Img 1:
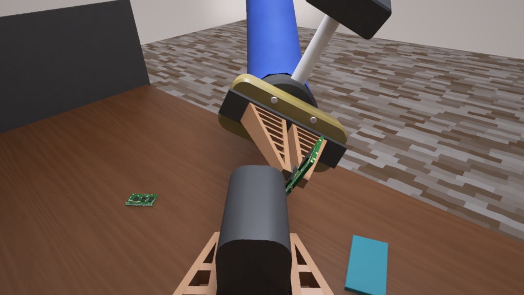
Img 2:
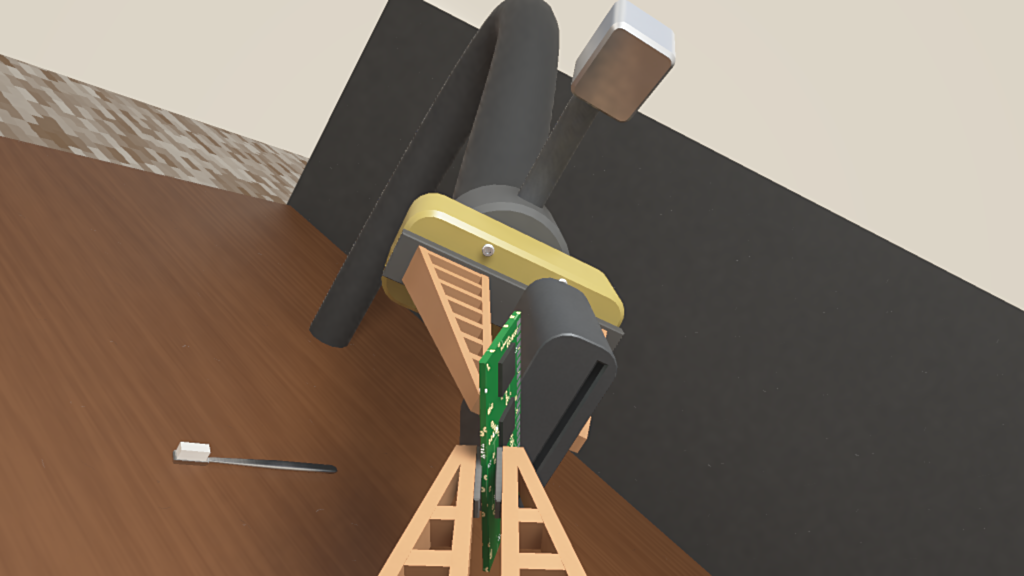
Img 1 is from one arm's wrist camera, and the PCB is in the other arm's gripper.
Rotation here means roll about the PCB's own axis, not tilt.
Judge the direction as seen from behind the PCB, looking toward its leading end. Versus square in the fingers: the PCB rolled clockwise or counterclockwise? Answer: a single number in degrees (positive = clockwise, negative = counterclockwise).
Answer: -3
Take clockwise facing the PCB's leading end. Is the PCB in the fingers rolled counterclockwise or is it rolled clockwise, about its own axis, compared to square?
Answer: Clockwise
